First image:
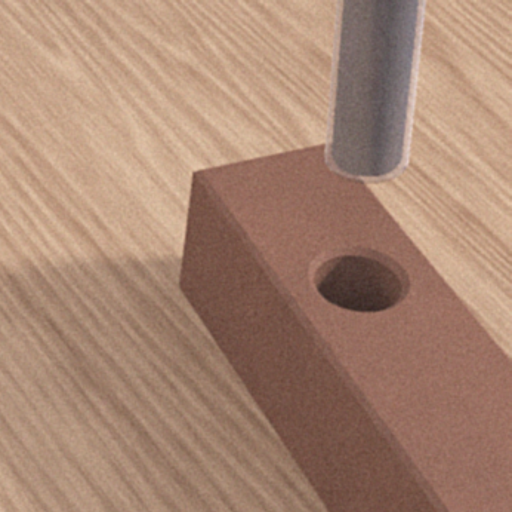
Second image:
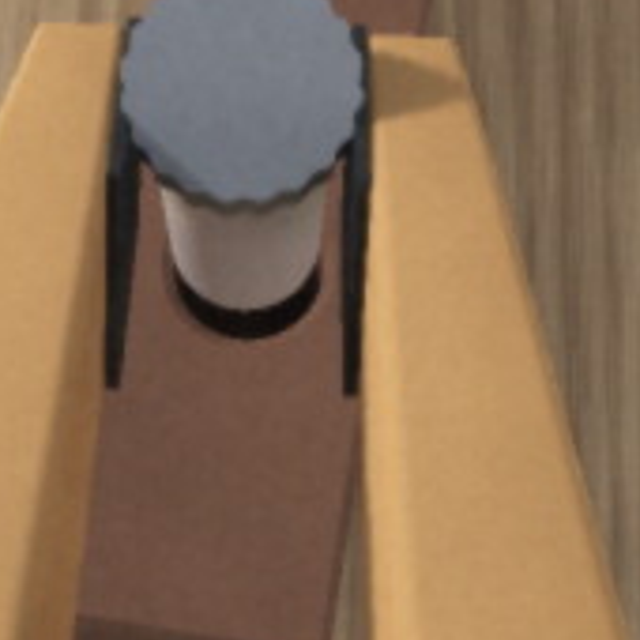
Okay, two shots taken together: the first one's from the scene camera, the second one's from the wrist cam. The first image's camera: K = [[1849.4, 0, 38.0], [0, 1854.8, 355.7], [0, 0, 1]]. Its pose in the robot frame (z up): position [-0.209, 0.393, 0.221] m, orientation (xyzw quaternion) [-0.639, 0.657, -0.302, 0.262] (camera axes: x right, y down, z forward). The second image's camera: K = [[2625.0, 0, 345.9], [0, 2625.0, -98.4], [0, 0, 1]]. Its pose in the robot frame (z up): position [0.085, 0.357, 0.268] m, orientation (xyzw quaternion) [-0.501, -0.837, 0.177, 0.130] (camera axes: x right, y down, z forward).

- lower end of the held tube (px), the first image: (365, 165)
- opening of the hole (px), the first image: (358, 278)
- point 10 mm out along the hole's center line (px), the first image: (368, 230)
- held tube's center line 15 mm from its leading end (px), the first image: (373, 79)
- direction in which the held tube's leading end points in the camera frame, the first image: [0.02, 0.81, 0.58]
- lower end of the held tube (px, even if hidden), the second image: (245, 237)
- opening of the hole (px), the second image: (248, 263)
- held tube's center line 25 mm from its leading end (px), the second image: (244, 181)
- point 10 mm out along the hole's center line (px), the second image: (249, 230)
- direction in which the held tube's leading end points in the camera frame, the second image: [-0.03, 0.30, 0.95]
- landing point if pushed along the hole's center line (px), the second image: (244, 303)
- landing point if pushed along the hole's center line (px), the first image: (345, 263)
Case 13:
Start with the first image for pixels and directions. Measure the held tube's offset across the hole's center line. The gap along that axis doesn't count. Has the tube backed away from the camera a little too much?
Yes
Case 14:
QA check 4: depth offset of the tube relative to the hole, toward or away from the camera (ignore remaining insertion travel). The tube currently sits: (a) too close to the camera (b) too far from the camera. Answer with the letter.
b
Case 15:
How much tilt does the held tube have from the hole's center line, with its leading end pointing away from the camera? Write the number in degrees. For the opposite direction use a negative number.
-6
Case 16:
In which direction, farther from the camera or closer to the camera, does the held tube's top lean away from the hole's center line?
farther
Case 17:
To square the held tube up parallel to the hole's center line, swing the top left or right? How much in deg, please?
5 deg right
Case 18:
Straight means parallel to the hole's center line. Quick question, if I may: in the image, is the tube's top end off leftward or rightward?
It is off 5° leftward.
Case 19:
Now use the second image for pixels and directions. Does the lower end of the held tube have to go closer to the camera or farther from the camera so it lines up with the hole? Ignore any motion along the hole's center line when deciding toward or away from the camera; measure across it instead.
farther
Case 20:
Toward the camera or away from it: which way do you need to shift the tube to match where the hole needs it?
Away
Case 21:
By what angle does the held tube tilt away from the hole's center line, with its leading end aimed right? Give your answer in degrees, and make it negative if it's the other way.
0
